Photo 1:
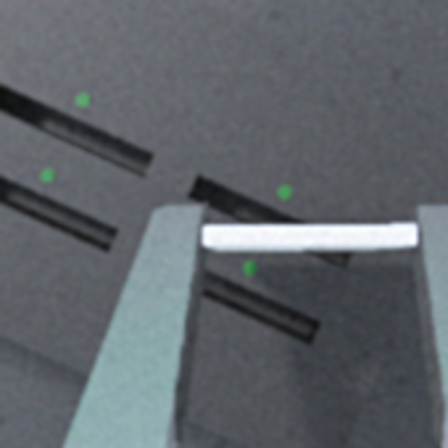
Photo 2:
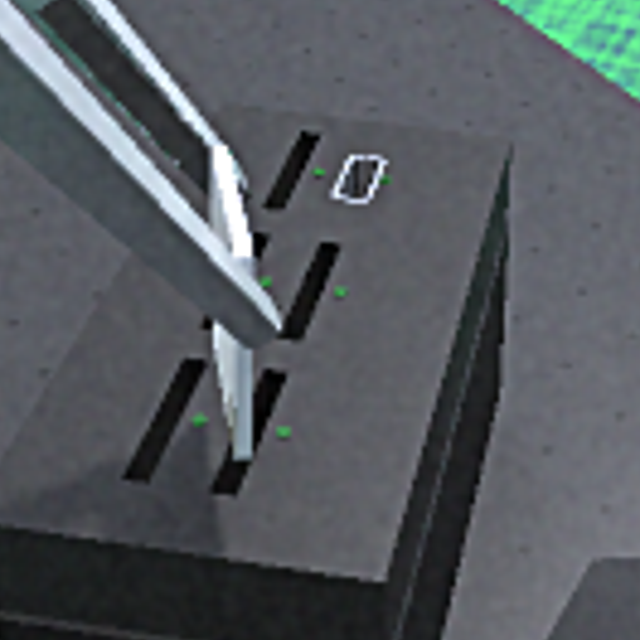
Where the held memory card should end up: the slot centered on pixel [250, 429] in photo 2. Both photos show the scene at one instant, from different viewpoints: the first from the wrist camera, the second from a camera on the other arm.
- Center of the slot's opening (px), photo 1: (271, 221)
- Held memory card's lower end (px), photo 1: (303, 242)
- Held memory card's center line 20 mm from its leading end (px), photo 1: (307, 238)
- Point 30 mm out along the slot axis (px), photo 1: (273, 232)
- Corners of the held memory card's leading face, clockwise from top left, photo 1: (217, 234), (389, 234), (389, 249), (217, 250)
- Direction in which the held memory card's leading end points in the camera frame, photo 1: [-0.03, 0.14, 0.99]
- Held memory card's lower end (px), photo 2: (231, 398)
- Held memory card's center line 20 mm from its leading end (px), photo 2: (231, 278)
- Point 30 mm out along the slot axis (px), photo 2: (233, 260)
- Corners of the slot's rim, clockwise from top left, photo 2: (263, 368), (289, 371), (236, 496), (208, 492)
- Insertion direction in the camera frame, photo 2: [-0.05, 0.76, 0.64]
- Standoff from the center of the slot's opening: 10.4 mm
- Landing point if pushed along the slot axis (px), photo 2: (237, 453)
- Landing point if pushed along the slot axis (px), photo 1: (301, 237)
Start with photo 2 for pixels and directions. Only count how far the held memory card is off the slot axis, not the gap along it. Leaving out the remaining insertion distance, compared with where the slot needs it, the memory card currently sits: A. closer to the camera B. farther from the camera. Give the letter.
A
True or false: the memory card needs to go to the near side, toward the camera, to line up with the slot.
False
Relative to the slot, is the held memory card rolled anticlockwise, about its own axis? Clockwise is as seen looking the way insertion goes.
Yes
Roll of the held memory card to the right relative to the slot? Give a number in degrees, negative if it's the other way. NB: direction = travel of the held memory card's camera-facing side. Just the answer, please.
+25
